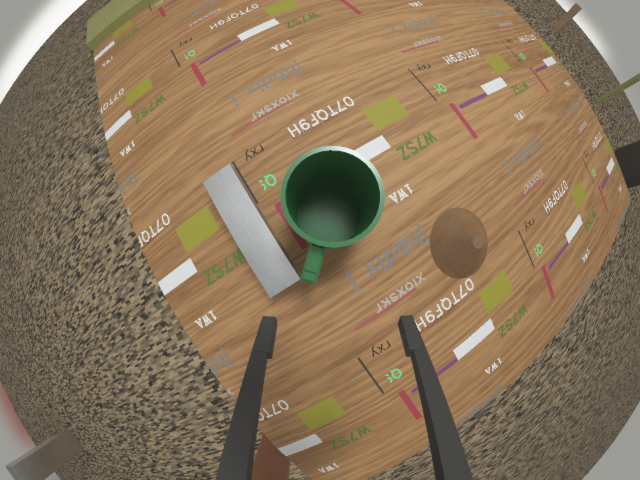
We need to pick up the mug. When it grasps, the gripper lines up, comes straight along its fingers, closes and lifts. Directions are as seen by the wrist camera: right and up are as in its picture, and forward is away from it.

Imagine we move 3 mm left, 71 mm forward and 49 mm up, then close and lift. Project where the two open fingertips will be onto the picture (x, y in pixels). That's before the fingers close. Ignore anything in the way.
(286, 233) and (369, 234)

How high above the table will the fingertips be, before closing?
63 mm

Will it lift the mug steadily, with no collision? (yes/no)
yes

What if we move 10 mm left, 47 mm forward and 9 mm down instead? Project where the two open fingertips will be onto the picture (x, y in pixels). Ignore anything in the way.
(274, 312) and (366, 313)

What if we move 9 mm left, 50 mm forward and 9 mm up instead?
(276, 287) and (367, 287)

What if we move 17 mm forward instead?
(281, 312) and (390, 311)

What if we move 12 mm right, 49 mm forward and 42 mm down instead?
(305, 352) and (391, 350)

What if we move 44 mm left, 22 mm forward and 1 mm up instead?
(217, 305) and (319, 309)

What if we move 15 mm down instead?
(278, 346) and (396, 344)

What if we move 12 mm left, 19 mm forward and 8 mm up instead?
(262, 298) and (370, 299)
